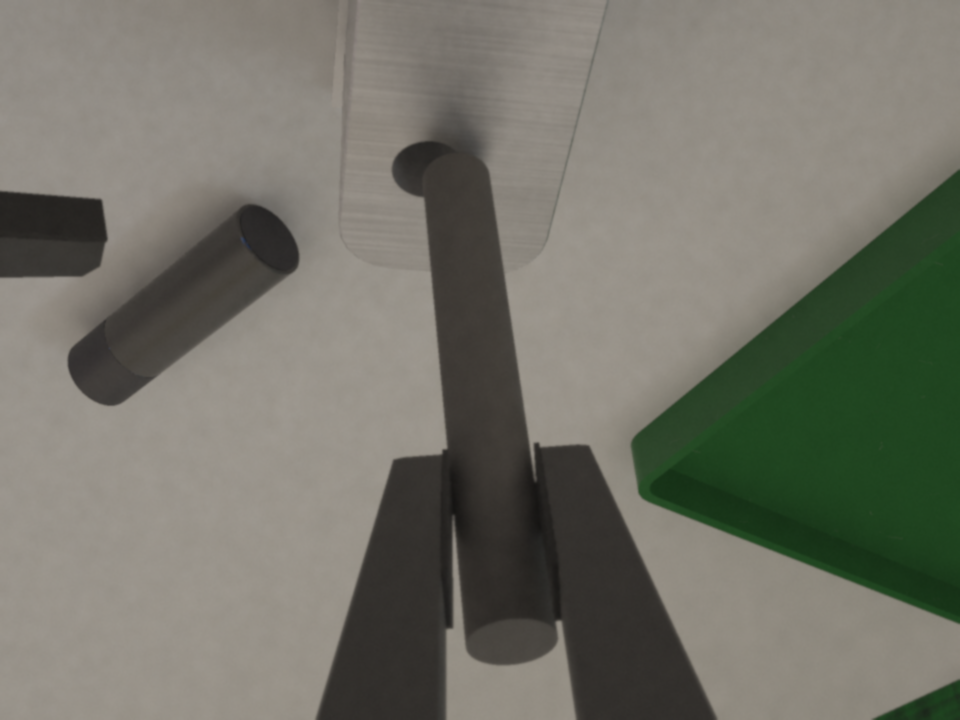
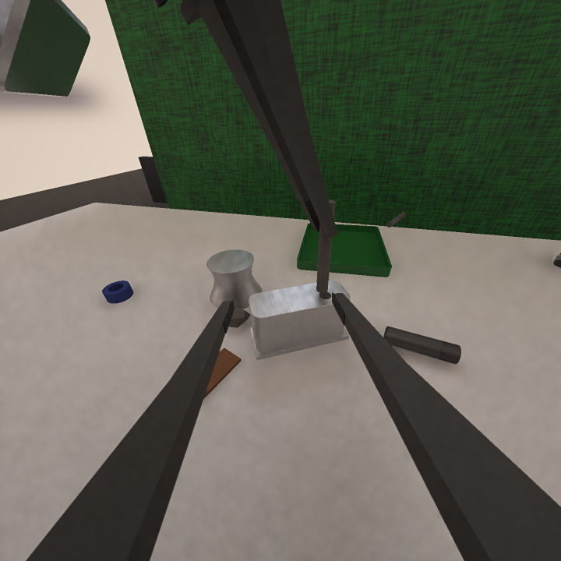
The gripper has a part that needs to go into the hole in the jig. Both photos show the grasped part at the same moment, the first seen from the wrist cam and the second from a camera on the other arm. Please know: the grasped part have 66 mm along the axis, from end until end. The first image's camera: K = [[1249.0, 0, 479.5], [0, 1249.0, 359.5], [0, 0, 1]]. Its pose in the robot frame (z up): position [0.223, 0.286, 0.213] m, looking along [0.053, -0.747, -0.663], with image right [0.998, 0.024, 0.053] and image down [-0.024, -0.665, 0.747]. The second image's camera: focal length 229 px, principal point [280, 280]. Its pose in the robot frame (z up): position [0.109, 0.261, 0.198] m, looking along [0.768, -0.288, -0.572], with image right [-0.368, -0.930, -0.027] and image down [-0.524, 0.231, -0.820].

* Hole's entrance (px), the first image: [428, 169]
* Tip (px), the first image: [456, 179]
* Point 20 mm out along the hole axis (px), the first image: [432, 278]
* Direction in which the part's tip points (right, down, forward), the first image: [-0.09, -0.75, 0.66]
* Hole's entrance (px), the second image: [325, 295]
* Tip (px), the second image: [322, 289]
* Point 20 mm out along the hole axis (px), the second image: [327, 273]
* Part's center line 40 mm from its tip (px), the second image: [325, 241]
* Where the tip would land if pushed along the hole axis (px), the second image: [321, 293]
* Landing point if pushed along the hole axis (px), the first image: [455, 163]
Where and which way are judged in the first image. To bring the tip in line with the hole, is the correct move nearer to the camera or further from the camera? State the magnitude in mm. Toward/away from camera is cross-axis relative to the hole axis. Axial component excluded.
Further, 1 mm
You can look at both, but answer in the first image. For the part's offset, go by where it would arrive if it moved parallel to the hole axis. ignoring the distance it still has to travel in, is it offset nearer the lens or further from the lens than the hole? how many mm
nearer the lens, 1 mm
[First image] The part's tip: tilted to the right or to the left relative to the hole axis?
Left
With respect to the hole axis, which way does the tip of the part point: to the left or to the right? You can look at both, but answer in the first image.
Left
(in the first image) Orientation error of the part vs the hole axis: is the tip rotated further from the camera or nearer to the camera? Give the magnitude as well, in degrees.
0°
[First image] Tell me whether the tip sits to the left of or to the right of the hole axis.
Right
